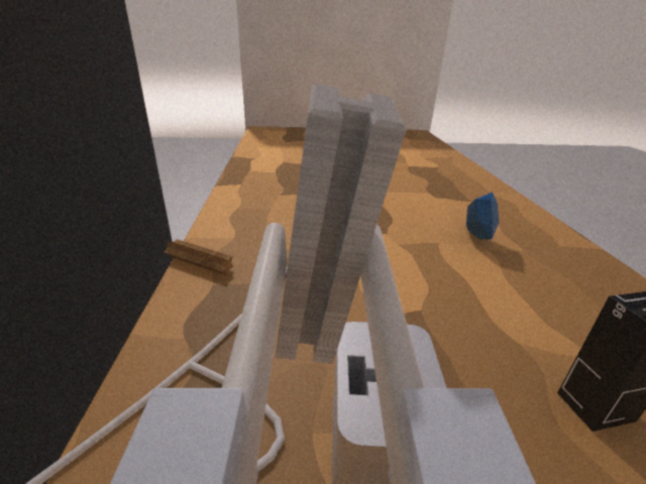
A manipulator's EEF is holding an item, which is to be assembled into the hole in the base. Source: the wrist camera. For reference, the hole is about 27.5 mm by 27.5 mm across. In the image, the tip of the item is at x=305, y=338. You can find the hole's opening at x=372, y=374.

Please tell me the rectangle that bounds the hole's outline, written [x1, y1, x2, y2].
[348, 355, 399, 396]
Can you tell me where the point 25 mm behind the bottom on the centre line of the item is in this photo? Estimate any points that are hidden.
x=312, y=303
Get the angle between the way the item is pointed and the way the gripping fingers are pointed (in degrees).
84
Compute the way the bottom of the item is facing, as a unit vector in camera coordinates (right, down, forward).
[-0.16, 0.78, 0.61]
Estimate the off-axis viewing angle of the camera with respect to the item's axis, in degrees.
37
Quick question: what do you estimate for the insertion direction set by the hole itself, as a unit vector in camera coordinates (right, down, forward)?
[-0.03, 0.87, 0.49]
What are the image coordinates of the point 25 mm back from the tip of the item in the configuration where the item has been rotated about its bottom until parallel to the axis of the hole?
x=305, y=297
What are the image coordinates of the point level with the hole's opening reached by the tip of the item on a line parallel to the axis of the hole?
x=304, y=395
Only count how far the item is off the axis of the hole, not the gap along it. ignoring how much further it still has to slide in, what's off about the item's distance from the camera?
it's too close
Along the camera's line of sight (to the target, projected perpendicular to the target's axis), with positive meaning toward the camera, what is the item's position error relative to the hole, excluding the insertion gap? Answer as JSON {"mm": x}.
{"mm": 18.9}
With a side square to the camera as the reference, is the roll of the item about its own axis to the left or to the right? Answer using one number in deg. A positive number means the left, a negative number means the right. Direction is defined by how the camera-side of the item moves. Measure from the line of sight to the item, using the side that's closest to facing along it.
-7
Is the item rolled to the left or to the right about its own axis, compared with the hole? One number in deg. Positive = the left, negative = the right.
-2
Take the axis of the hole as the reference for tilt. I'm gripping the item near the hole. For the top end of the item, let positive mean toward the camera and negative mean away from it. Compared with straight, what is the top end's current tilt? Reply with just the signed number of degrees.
8
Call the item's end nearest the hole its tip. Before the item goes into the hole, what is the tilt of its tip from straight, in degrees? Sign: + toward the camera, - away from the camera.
-8°
